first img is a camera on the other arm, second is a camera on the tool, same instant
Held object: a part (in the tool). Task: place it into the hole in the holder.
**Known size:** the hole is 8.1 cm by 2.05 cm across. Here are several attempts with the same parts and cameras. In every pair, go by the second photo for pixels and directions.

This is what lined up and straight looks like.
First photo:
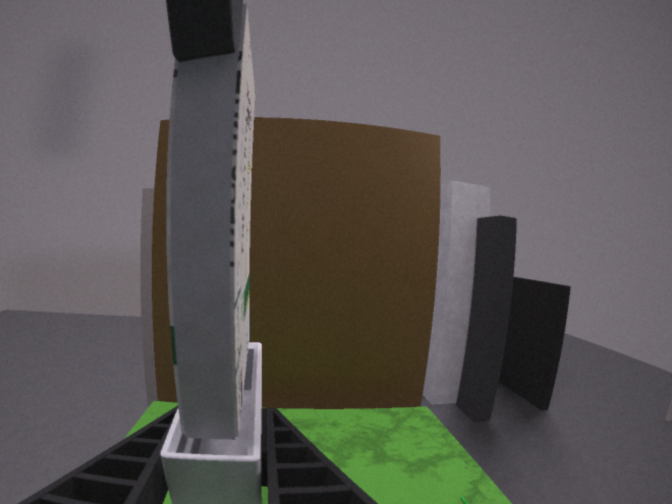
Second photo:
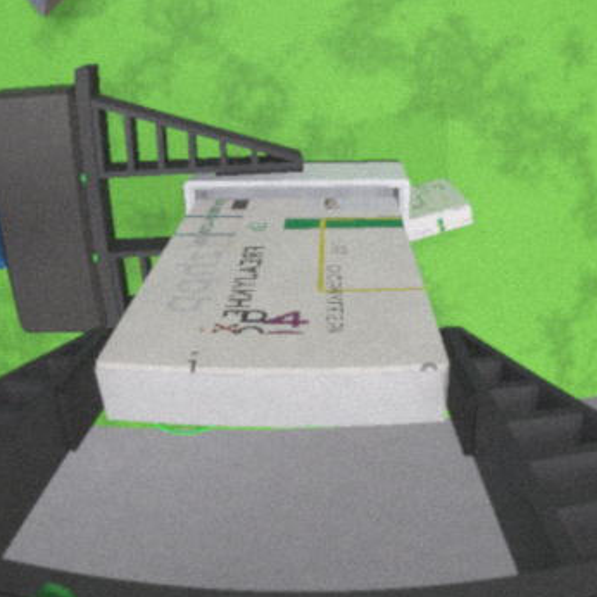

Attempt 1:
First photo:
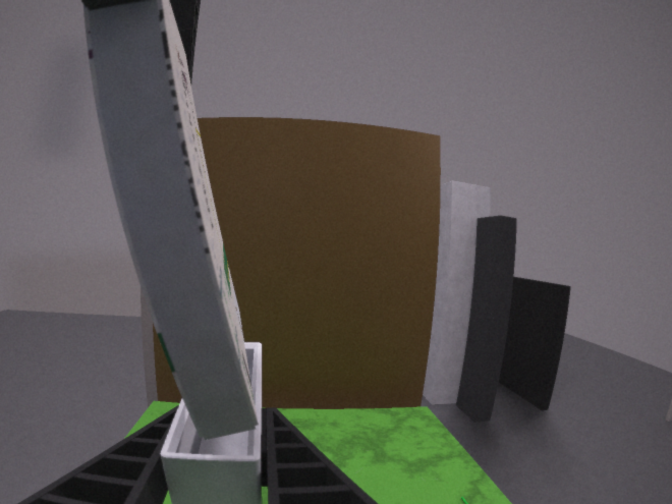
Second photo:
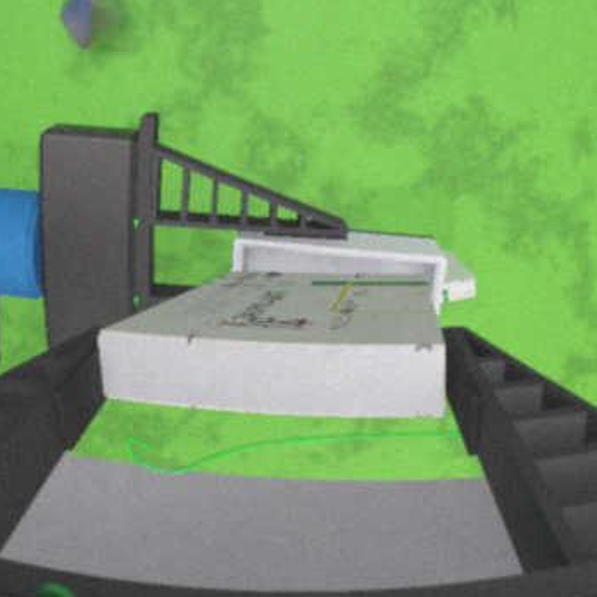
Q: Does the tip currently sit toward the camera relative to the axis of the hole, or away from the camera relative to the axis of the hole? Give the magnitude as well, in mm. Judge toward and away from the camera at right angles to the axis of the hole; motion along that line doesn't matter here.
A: away, 0.6 mm
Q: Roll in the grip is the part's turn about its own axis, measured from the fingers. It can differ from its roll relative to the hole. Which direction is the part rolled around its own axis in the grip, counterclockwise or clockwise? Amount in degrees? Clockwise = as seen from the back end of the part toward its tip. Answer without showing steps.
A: clockwise, 0.7°
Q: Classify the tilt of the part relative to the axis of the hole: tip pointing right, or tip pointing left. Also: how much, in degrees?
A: right, 7.1°
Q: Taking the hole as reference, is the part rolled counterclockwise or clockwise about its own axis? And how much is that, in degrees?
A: counterclockwise, 6.6°
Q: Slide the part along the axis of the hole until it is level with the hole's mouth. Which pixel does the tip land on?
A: x=328, y=282
